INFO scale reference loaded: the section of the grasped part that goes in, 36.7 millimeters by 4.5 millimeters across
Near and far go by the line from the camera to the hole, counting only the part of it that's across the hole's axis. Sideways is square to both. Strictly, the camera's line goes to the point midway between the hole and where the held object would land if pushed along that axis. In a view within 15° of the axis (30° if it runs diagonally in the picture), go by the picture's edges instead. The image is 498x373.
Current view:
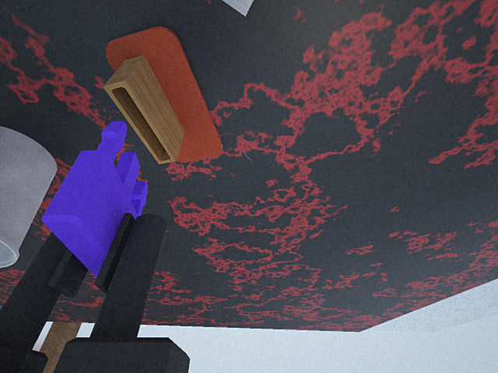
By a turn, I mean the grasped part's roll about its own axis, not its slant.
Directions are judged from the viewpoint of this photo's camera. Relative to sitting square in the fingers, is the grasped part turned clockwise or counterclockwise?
clockwise
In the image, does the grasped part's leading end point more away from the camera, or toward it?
away
